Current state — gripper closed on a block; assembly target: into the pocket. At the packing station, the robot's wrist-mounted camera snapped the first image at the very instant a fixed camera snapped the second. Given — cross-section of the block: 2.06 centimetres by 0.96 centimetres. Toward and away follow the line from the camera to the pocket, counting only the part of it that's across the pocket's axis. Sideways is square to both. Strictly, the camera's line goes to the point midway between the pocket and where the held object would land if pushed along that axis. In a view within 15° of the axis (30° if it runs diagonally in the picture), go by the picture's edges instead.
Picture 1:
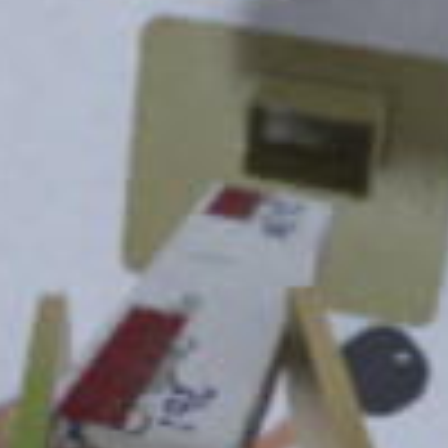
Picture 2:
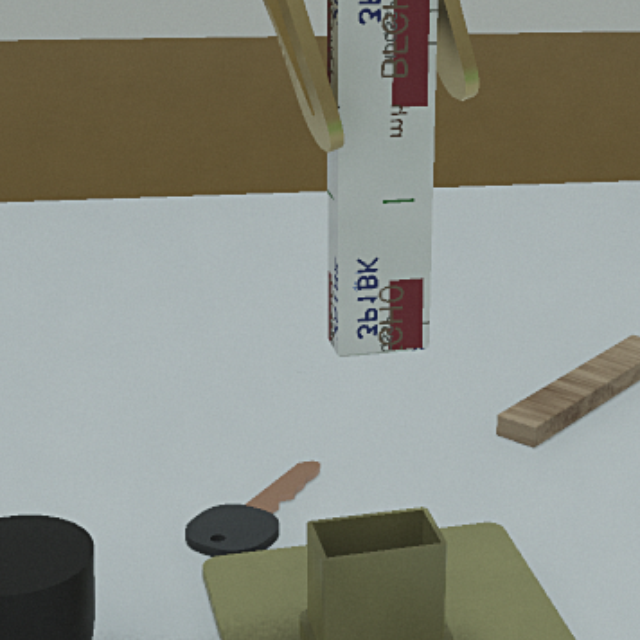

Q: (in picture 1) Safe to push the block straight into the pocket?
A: Yes. It's lined up and straight, so slide it straight in.
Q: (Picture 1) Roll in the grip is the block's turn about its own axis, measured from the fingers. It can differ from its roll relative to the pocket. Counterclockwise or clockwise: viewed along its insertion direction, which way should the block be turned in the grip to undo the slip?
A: It should be turned counterclockwise in the grip.
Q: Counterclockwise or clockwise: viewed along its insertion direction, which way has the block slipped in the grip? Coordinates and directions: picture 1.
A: It has slipped clockwise in the grip.
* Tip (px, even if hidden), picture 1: (270, 218)
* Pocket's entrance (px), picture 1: (308, 150)
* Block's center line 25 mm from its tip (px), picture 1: (242, 269)
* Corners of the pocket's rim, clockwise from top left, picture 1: (251, 104), (376, 125), (364, 196), (242, 175)
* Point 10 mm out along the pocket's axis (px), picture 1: (301, 162)
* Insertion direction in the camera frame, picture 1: [0.21, -0.27, 0.94]
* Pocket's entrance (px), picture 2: (376, 532)
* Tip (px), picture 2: (378, 346)
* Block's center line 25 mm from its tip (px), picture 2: (379, 239)
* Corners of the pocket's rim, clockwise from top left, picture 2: (312, 523), (422, 509), (441, 542), (326, 557)
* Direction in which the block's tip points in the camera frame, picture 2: [-0.03, 0.92, 0.40]
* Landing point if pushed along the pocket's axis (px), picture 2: (376, 532)
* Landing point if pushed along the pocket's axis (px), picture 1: (307, 150)
